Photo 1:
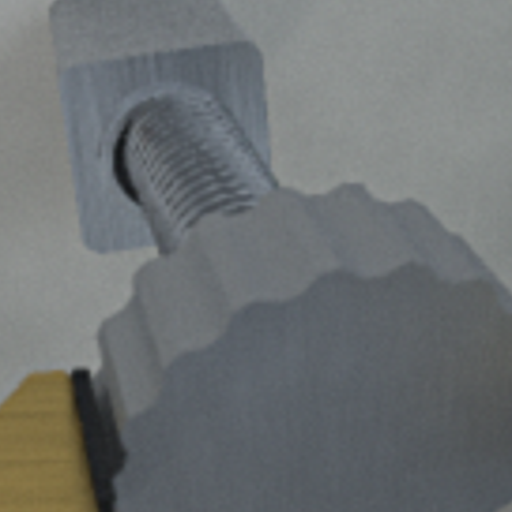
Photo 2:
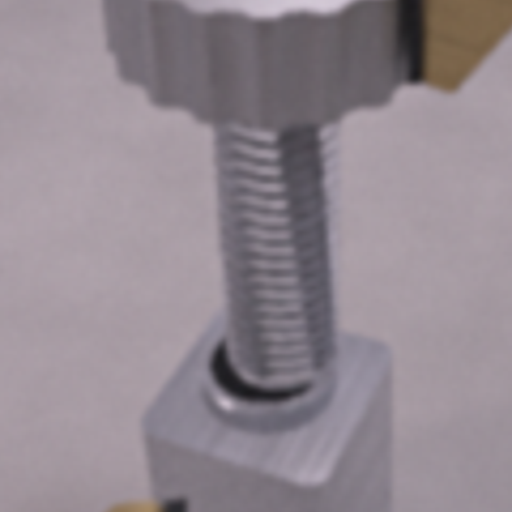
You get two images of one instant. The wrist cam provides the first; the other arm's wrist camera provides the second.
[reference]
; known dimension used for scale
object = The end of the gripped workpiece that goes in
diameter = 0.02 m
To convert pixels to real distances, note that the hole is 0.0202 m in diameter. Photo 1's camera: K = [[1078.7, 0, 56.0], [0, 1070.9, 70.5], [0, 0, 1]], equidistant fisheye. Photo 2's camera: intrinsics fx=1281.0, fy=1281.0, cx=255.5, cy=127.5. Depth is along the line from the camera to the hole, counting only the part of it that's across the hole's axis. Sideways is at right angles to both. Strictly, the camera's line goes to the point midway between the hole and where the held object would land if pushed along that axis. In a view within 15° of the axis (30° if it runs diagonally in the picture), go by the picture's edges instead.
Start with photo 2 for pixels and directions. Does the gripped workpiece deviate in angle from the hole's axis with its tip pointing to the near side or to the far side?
Far side
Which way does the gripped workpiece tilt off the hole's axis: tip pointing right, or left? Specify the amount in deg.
Left, 1°
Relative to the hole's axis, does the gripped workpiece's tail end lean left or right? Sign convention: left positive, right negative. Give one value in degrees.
-1
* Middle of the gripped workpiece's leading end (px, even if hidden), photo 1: (181, 143)
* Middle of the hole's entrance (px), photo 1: (171, 158)
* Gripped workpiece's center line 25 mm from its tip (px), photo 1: (215, 210)
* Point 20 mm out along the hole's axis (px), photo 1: (189, 207)
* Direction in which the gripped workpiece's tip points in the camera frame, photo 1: [-0.09, -0.33, 0.94]
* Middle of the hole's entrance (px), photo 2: (267, 361)
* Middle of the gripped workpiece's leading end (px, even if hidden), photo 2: (282, 351)
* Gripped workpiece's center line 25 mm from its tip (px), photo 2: (279, 245)
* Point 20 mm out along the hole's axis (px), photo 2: (260, 273)
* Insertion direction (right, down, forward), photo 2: [0.06, 0.83, 0.55]
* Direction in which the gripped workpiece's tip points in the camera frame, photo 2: [0.03, 0.80, 0.60]
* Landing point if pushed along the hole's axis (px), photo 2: (283, 354)
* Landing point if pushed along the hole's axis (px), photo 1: (180, 141)
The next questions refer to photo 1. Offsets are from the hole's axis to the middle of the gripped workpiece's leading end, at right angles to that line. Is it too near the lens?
Yes
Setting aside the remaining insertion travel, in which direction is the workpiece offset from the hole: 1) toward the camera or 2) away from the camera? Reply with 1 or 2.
1
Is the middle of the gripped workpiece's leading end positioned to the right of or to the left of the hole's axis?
Right
